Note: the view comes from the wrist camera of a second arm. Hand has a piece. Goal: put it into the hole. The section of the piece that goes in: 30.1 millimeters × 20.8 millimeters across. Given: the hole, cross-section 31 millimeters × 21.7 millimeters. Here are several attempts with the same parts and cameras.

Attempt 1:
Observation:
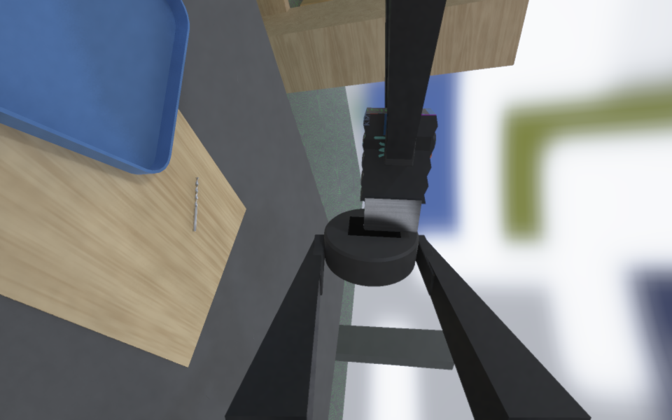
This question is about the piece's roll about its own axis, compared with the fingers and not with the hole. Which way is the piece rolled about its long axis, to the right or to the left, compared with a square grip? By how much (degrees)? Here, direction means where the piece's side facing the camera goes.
0.0°

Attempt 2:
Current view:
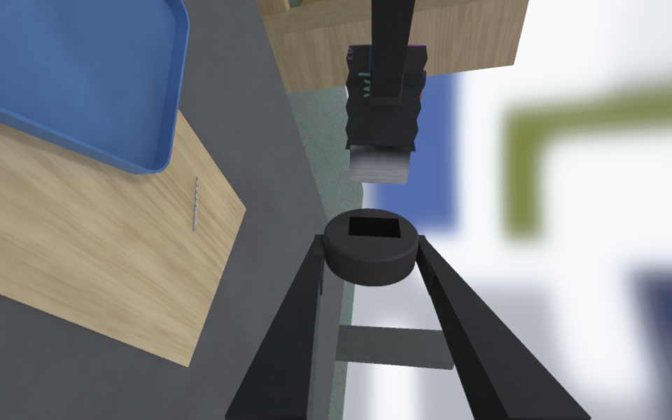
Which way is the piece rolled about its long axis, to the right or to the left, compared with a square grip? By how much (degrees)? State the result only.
0.0°
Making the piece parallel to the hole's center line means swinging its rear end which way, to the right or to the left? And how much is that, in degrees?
0.0°

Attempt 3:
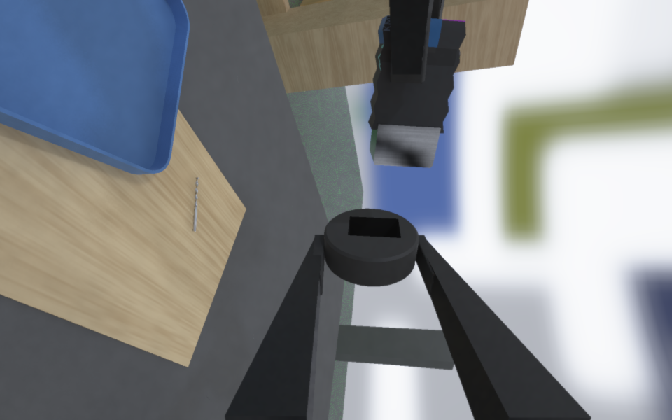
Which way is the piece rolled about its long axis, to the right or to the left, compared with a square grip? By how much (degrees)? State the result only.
right, 23.5°
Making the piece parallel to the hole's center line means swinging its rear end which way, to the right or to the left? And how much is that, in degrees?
left, 3.3°

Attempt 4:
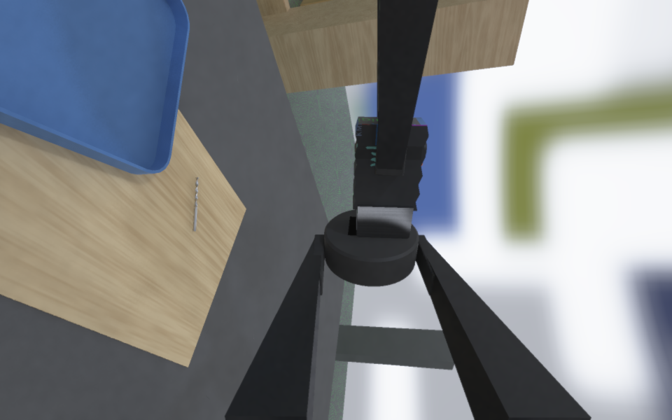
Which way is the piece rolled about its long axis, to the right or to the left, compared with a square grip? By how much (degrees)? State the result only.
right, 2.5°
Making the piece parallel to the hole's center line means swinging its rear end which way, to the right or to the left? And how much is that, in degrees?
left, 0.3°

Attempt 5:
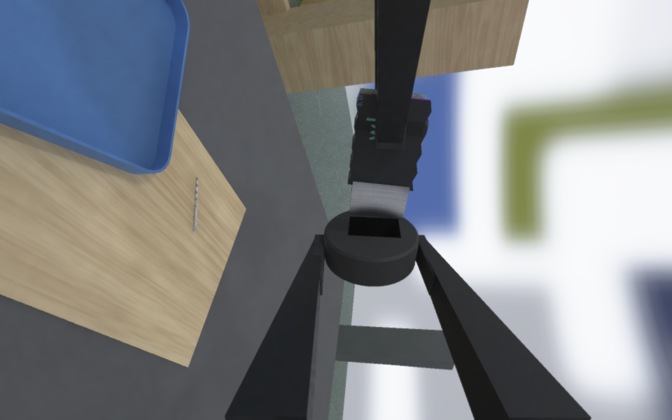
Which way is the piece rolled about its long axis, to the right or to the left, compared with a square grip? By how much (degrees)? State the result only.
0.0°
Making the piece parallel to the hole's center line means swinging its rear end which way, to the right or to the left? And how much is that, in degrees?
left, 4.8°

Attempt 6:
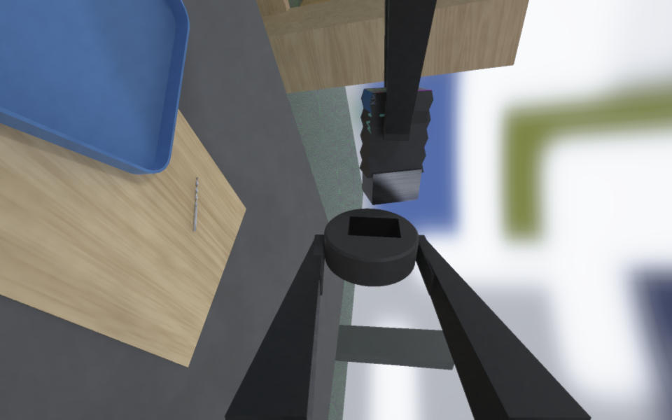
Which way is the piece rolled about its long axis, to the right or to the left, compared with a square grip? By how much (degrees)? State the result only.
right, 18.1°
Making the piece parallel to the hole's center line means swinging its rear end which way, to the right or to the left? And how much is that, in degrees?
right, 0.8°

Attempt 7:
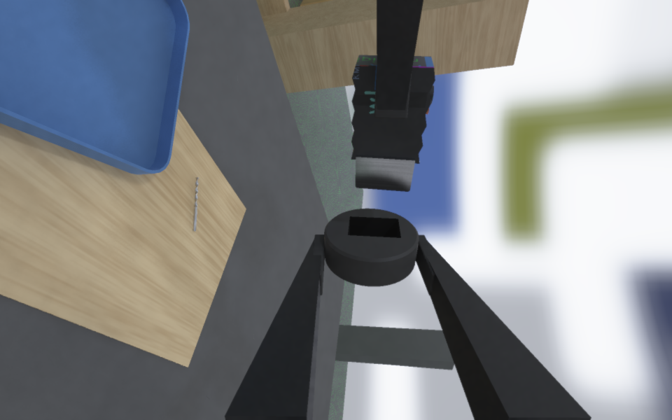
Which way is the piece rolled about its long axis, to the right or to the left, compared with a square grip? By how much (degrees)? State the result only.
right, 0.2°
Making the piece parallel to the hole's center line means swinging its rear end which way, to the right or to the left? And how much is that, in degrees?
left, 0.8°

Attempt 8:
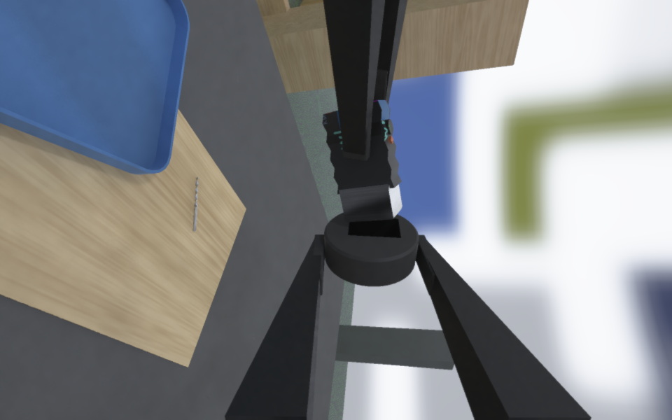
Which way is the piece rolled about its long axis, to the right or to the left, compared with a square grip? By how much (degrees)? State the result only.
right, 3.3°
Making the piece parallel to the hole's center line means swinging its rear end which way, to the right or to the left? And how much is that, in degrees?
right, 13.7°
